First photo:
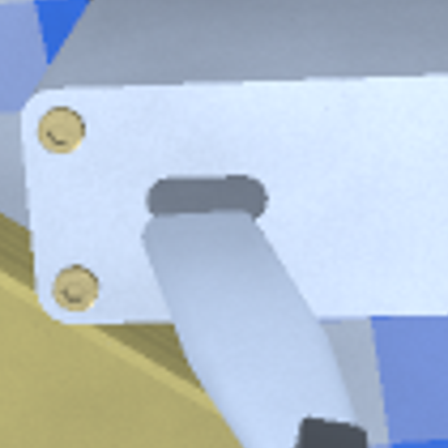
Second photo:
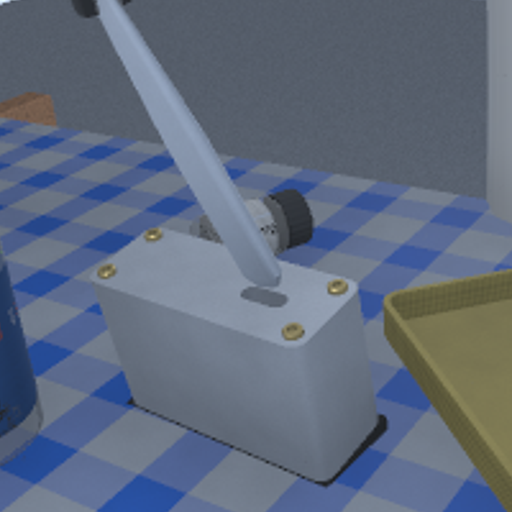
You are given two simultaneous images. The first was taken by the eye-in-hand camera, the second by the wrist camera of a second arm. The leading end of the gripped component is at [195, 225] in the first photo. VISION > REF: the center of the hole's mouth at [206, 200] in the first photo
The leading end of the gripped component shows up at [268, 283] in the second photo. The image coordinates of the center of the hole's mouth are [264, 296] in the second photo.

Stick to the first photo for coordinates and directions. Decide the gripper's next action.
Swing the gripped component's tail end 12° left and 12° to the far side, pivoting on its leading end. Twist it 3° counterclockwise, as seen from its tail end. Move the gripped component 2.2 mm to the near side. Then guide it straight in.
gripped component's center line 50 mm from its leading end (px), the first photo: [259, 352]
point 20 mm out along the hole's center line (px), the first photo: [186, 263]
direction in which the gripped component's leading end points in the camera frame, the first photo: [-0.20, -0.08, 0.98]
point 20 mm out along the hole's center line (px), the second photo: [251, 240]
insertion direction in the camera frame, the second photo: [0.17, 0.78, 0.61]
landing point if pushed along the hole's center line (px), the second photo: [271, 294]
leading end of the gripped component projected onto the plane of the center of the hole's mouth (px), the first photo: [199, 213]
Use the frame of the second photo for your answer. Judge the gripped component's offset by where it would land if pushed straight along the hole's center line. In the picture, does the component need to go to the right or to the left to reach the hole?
It needs to go to the left.
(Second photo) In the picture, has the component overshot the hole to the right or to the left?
It has overshot to the right.
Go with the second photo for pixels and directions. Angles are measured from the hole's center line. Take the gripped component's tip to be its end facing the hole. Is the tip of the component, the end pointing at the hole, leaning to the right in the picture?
Yes
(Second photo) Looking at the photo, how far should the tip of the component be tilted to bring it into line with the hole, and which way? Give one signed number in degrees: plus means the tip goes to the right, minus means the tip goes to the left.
-16°
